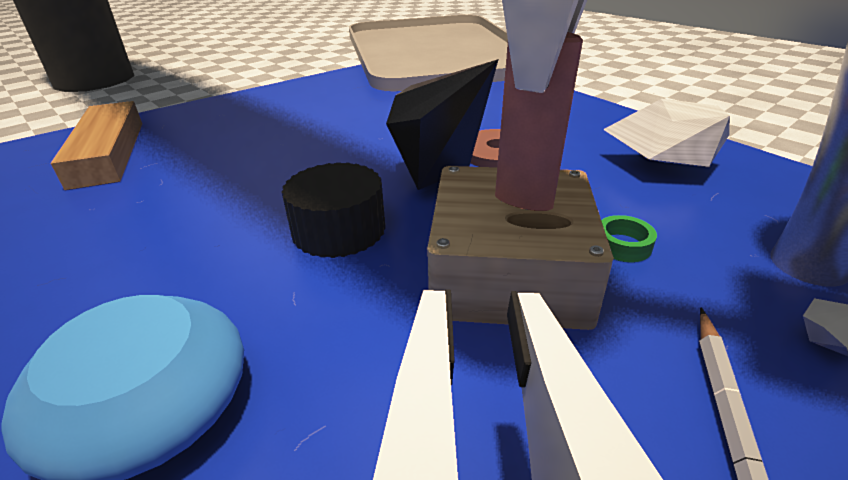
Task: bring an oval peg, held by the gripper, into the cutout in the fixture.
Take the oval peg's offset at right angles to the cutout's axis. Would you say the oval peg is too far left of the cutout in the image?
Yes

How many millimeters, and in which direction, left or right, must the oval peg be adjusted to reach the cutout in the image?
7 mm, right

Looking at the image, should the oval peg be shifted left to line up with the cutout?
No

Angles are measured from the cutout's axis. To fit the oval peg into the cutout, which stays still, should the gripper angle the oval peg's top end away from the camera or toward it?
Angle the top end 4 degrees away from the camera.

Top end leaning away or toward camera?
toward

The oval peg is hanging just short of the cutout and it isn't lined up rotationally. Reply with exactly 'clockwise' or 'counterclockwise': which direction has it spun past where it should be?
clockwise

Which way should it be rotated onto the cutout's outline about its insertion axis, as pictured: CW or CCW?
CCW
